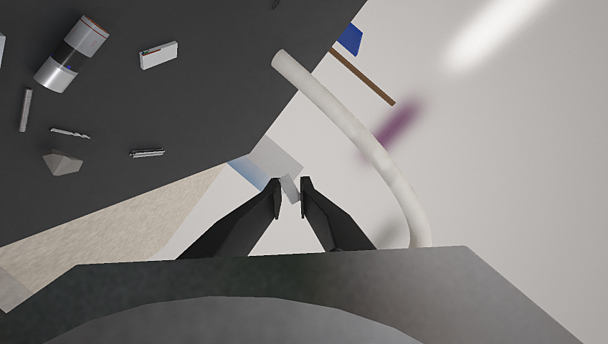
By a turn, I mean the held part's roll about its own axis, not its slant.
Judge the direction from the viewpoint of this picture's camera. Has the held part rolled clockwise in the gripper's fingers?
No

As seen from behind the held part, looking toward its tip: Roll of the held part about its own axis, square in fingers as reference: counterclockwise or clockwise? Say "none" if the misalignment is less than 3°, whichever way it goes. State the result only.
Counterclockwise

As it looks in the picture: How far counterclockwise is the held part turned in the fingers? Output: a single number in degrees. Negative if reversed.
+26

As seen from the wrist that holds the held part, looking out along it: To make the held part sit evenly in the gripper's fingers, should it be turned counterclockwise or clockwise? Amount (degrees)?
Clockwise, 26°
